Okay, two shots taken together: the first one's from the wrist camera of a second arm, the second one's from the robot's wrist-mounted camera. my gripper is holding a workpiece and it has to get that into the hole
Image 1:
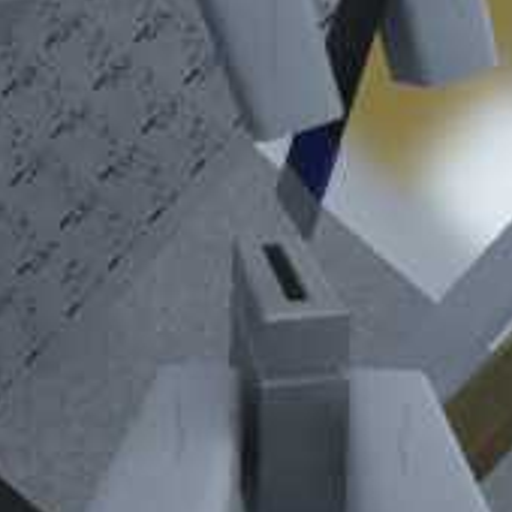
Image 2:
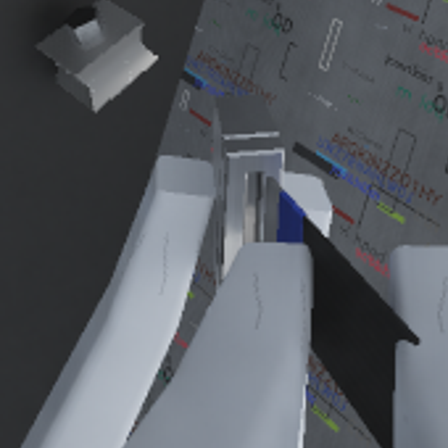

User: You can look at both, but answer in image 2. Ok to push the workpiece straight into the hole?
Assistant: Not yet. Swing the workpiece's back end 15° left and 8° to the near side, pivoting on its leading end. Shift the workpiece 1.8 mm left and 2.2 mm to the far side. Then slide it straight in.
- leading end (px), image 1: (290, 214)
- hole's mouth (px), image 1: (284, 269)
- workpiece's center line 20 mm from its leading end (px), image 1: (347, 40)
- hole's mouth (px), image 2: (251, 228)
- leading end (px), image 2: (266, 227)
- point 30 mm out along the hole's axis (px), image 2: (290, 397)
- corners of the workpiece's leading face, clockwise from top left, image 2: (265, 177), (271, 175), (266, 276), (261, 278)
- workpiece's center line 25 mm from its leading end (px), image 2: (370, 358)
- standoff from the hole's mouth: 4.9 mm
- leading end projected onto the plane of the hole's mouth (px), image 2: (261, 208)
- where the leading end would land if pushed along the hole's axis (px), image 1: (289, 259)
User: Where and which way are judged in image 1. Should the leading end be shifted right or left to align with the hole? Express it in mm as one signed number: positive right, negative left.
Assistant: -0.6
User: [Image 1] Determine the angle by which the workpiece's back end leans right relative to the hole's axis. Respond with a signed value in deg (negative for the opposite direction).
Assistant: 17
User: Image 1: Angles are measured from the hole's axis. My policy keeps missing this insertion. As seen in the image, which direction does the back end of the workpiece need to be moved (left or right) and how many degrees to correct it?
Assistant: Left, 17 degrees
